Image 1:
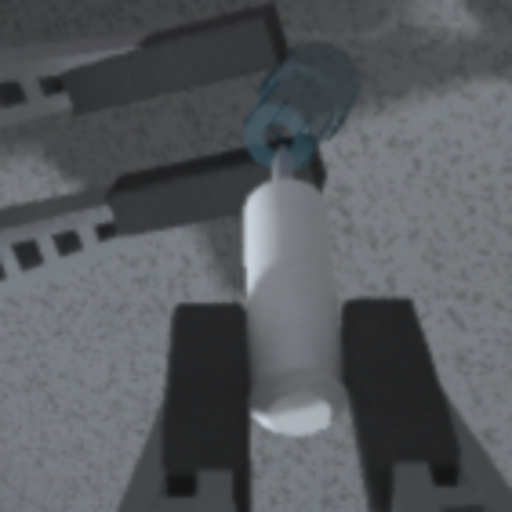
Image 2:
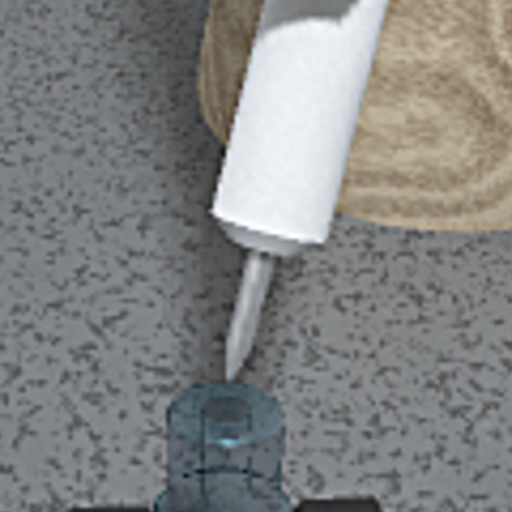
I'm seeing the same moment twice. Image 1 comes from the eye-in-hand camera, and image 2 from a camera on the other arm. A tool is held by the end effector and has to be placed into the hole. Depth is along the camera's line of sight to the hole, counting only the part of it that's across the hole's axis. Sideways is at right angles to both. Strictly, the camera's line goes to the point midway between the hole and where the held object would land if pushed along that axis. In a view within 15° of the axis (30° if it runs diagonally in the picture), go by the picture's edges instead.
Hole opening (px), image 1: (278, 138)
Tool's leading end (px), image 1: (282, 145)
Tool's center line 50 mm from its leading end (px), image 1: (298, 400)
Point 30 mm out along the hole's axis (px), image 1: (209, 238)
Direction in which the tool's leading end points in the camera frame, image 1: [-0.04, -0.58, 0.81]
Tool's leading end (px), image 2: (229, 382)
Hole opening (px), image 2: (226, 409)
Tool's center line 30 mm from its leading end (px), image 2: (307, 77)
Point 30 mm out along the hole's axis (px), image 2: (232, 113)
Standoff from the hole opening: 2.4 mm
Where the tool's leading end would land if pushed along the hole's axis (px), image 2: (228, 402)
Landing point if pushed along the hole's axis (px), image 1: (286, 138)
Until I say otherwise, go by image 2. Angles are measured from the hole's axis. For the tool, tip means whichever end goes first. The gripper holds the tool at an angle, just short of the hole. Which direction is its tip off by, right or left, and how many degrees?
Left, 12.7 degrees
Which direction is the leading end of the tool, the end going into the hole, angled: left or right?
left
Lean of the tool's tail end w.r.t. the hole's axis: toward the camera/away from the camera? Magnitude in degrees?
Away, 16.4 degrees
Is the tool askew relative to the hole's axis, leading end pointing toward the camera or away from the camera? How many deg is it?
Toward, 16.4 degrees
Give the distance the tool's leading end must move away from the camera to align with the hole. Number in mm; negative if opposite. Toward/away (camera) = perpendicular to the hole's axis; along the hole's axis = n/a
-1.2
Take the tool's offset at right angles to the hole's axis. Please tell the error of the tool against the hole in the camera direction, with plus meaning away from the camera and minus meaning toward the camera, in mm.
+1.2 mm
